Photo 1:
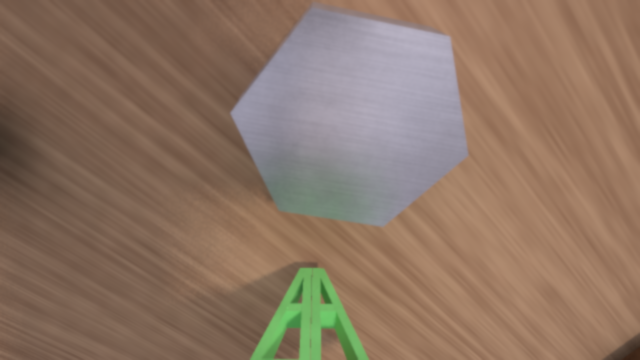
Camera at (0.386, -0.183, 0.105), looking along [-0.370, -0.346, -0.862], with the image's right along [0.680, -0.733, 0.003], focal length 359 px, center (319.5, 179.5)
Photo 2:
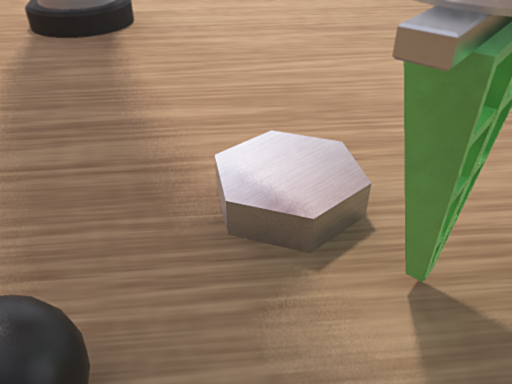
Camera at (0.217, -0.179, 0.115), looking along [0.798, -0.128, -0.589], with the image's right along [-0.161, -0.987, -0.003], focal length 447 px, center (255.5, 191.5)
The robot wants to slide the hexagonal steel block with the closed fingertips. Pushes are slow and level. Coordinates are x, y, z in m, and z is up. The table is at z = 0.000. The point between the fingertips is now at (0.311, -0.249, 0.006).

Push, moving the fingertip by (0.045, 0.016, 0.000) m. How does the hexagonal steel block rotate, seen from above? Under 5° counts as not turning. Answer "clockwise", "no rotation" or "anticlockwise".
anticlockwise

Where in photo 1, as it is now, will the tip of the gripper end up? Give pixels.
(371, 172)

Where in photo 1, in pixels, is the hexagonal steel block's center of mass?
(350, 123)

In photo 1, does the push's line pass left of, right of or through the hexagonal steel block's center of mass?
Right of it
